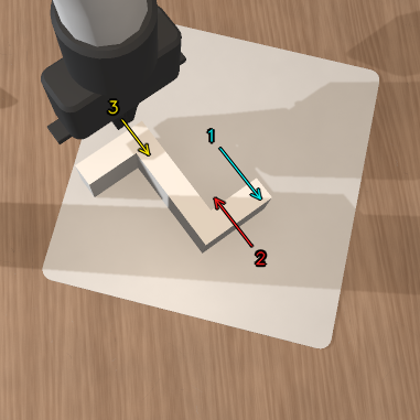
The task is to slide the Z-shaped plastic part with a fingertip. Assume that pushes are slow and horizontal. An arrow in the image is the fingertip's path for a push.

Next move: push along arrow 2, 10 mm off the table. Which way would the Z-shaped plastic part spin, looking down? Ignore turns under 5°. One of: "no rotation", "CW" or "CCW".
CCW

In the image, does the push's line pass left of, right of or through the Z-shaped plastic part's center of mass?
Right of it

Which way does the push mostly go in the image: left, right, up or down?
up

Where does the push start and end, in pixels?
From (251, 245) to (215, 198)
